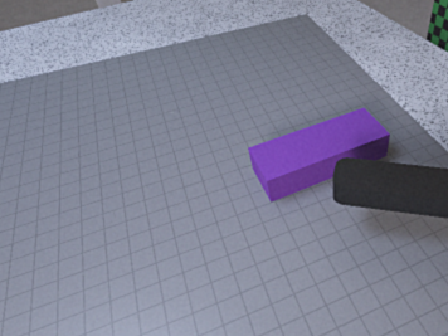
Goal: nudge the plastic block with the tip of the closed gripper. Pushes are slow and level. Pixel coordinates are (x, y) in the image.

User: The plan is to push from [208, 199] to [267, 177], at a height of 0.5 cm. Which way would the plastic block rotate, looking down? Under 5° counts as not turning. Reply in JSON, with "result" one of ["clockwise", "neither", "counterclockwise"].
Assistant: {"result": "neither"}
